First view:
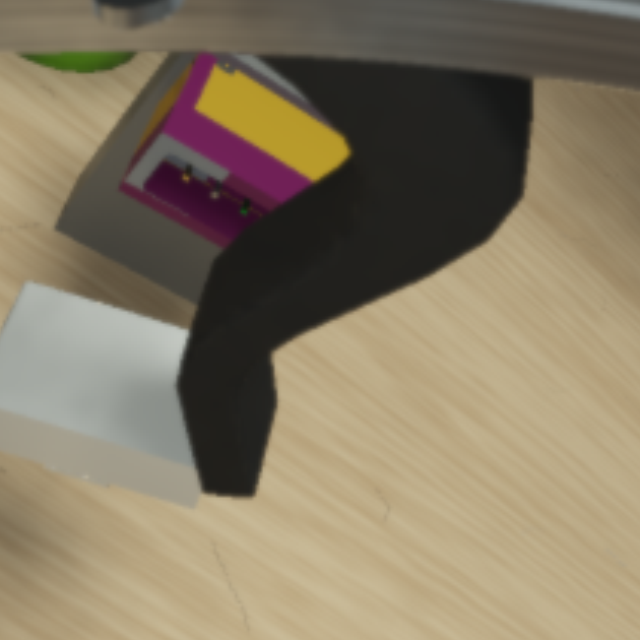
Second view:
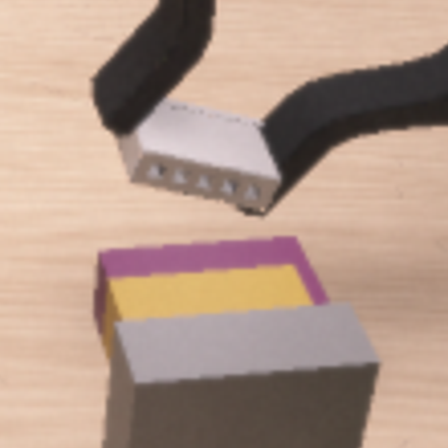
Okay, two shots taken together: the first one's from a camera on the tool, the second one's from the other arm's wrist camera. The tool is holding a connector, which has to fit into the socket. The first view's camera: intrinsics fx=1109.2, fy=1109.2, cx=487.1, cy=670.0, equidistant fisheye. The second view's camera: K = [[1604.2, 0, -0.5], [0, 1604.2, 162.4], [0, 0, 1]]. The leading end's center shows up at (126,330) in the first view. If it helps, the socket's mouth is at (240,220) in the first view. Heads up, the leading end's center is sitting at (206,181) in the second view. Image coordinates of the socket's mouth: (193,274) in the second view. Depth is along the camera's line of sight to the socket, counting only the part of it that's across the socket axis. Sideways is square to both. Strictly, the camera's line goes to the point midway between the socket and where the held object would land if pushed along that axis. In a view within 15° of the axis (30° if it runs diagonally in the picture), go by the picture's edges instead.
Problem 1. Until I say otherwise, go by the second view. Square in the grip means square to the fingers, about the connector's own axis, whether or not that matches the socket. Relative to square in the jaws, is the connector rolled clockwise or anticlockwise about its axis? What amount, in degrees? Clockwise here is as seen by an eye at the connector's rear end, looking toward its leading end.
19.8° clockwise
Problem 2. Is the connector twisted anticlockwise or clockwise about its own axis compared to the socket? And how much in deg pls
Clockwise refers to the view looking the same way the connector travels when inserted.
17.2° anticlockwise
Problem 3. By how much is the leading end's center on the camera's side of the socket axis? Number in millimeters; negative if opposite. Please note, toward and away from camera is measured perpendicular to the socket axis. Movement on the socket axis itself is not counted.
-3.8
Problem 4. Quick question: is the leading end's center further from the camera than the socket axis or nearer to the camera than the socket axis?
further
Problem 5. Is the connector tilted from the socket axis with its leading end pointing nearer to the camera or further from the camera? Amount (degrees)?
0.4° further
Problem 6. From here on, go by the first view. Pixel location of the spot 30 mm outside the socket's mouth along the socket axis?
(177,415)
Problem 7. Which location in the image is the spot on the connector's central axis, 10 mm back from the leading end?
(98,402)
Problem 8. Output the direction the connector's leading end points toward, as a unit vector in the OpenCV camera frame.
[0.10, -0.89, 0.45]
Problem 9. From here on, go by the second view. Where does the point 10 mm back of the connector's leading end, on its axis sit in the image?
(191,144)
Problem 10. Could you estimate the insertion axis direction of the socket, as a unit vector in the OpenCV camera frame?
[0.16, 0.57, -0.81]
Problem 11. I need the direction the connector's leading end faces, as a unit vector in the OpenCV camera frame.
[0.13, 0.59, -0.80]
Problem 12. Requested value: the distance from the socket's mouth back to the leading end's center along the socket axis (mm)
22.8
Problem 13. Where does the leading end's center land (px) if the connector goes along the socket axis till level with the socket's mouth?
(248,272)
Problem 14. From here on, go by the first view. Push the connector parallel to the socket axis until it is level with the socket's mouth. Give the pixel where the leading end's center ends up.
(181,189)
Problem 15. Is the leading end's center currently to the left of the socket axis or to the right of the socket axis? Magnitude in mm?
8.0 mm left
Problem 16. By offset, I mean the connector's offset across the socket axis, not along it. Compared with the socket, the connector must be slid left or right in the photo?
Right
